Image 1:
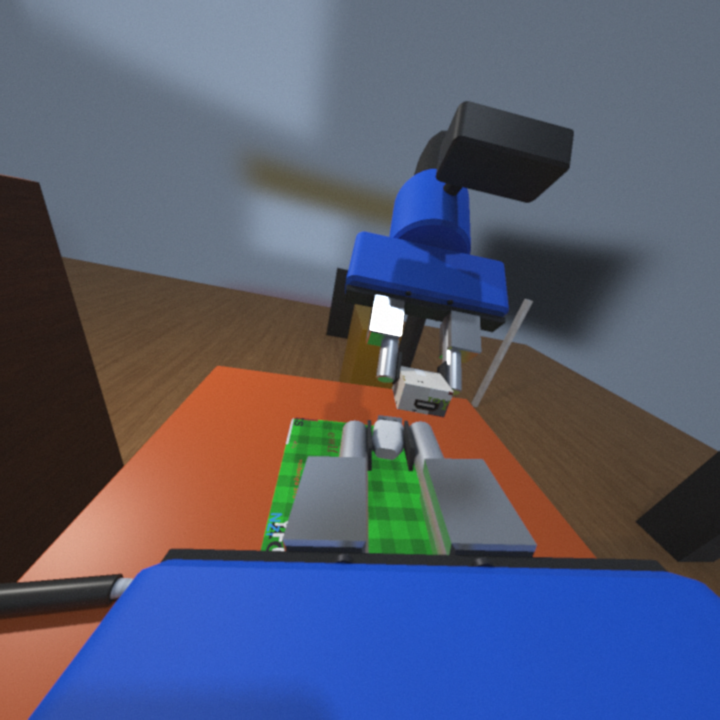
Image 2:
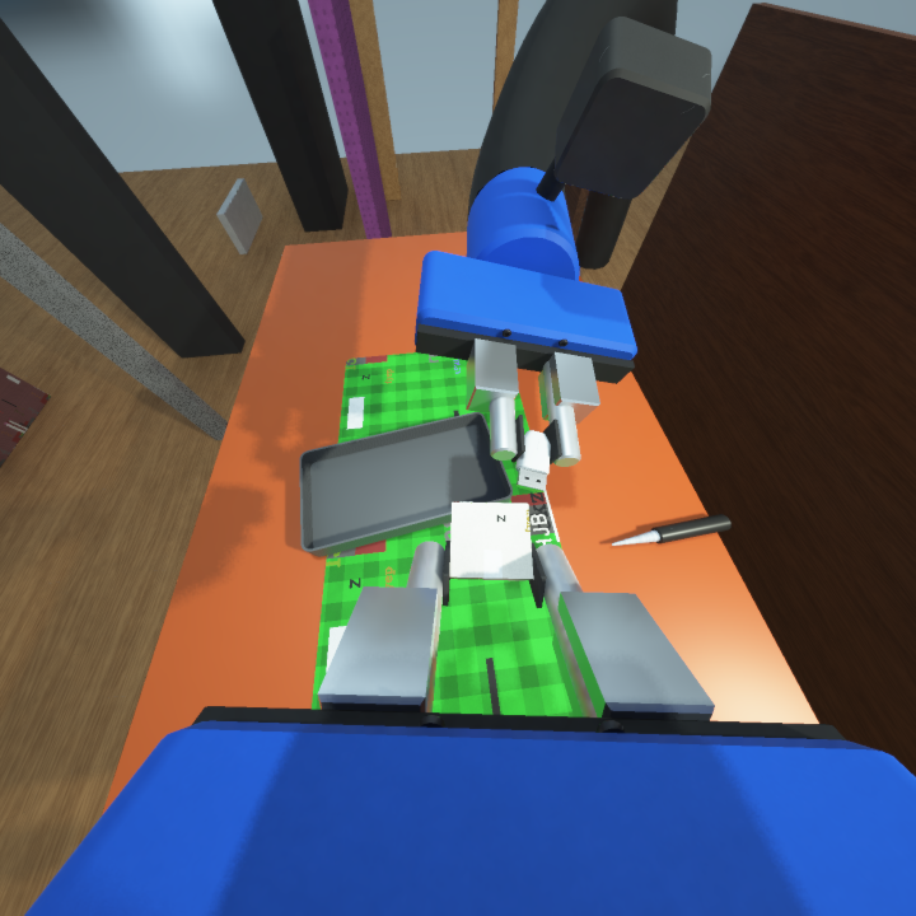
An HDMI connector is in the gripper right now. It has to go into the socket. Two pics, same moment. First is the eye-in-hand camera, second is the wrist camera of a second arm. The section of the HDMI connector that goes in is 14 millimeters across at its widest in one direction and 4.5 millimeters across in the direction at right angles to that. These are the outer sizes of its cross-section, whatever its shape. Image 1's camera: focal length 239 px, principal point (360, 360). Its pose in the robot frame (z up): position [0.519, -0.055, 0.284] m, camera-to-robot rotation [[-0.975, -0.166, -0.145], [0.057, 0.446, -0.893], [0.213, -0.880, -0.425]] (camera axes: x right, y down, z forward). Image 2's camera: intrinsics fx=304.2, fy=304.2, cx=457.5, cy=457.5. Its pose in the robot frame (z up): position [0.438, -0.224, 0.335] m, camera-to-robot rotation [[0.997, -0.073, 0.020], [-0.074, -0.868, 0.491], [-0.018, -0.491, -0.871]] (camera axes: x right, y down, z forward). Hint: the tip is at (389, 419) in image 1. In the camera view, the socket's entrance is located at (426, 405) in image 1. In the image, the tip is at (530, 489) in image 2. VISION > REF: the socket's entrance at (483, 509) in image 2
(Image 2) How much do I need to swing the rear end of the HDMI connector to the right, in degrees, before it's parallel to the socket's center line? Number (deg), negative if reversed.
-9.5
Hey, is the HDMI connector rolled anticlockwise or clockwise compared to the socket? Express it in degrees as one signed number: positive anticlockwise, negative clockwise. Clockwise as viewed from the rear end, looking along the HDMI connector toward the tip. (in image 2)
9.6
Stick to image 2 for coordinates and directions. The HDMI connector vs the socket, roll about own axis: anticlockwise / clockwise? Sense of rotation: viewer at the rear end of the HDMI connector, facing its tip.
anticlockwise
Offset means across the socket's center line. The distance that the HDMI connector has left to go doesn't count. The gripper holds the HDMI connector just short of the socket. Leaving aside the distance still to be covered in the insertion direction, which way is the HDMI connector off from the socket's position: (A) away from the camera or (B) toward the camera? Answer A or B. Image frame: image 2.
A
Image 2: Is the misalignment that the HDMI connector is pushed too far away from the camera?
Yes
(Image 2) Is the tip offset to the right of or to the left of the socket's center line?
right
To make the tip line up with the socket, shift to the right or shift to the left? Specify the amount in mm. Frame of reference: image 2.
22.2 mm left
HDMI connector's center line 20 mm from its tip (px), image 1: (387, 439)
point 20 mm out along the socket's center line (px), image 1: (434, 424)
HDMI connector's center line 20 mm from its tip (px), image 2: (533, 452)
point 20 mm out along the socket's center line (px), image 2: (483, 469)
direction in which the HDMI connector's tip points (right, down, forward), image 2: [-0.19, 0.90, -0.39]
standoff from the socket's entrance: 12.7 mm
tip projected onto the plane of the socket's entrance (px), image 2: (532, 514)
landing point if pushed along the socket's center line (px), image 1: (387, 408)
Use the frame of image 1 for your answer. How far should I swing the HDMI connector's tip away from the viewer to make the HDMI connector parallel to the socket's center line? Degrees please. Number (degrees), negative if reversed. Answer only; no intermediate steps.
-5.3
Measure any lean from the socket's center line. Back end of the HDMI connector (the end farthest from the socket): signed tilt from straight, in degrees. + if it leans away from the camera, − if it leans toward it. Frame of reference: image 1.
-5.3°
